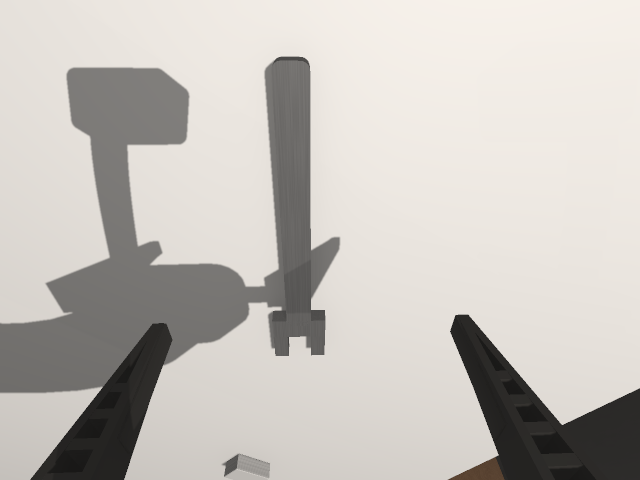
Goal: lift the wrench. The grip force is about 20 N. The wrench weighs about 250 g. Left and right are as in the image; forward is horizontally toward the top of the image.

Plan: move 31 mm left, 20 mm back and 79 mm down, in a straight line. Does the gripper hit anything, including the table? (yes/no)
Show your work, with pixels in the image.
Path of the gripper's tip: (312, 327) to (253, 238)
Height above the table: 88 mm to 8 mm
Nothing is in the way.
Answer: no

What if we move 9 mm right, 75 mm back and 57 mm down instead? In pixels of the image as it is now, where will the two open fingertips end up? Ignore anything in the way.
(247, 337) and (406, 332)

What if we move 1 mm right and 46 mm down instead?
(204, 245) and (418, 240)

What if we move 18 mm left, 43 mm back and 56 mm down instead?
(188, 300) and (365, 295)

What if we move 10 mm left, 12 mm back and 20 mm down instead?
(165, 312) and (403, 306)

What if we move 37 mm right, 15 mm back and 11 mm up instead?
(285, 384) and (563, 374)

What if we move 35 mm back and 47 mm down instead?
(216, 302) and (405, 297)

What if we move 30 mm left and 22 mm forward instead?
(44, 282) and (368, 274)

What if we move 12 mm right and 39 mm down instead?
(227, 255) and (448, 250)
